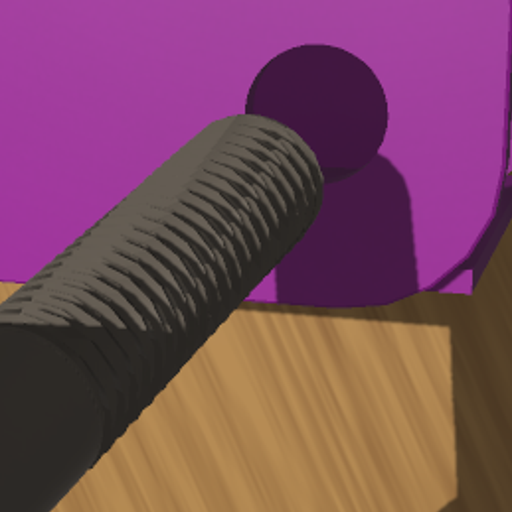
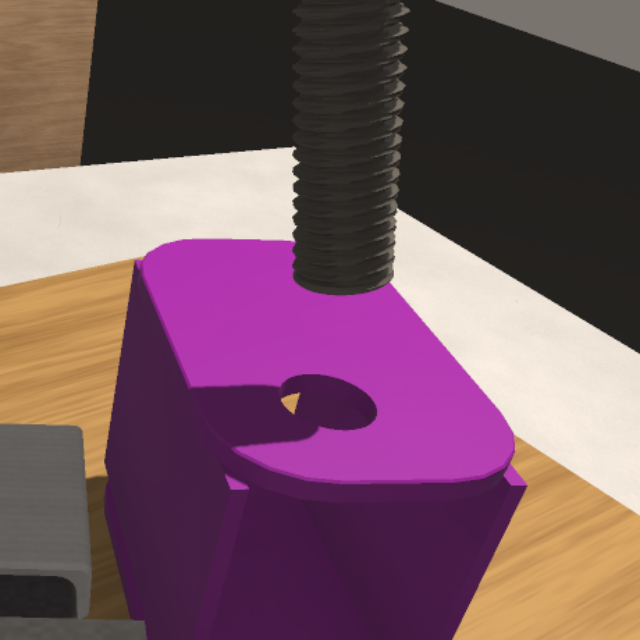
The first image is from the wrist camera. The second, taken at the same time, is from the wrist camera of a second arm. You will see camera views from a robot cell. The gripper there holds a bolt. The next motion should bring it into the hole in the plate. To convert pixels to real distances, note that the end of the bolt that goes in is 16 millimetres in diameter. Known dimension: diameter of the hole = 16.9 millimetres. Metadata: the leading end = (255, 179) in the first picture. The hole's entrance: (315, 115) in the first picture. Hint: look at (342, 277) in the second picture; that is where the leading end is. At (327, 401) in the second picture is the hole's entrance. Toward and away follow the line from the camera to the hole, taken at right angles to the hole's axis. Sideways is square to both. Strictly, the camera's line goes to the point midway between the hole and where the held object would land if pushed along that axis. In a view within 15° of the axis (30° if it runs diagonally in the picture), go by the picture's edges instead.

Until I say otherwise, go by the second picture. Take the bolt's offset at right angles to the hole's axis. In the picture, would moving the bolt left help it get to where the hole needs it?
No
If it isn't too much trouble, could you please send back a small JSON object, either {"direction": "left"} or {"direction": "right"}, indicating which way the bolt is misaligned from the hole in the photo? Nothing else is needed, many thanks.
{"direction": "left"}
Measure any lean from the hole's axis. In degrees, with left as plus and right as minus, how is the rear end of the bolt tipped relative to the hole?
+13°
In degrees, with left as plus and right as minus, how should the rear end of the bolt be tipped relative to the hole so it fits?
-13°
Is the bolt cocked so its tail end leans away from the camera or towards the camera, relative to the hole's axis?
Away
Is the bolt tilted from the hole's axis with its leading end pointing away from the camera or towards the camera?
Towards
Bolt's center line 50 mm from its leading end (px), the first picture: (37, 391)
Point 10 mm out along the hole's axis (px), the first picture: (296, 129)
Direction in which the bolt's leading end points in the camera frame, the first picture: [0.53, -0.41, 0.74]
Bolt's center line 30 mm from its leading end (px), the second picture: (347, 85)
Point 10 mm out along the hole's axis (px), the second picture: (342, 352)
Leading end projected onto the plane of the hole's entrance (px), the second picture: (307, 396)
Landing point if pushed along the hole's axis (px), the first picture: (303, 141)
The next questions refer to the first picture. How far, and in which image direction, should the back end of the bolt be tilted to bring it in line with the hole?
7° to the right
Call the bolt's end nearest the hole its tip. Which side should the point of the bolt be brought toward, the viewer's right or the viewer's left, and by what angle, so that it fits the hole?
The viewer's left, 7°
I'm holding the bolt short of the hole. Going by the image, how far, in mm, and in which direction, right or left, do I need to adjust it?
1.2 mm, right
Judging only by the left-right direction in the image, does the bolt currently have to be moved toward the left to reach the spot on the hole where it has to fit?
No
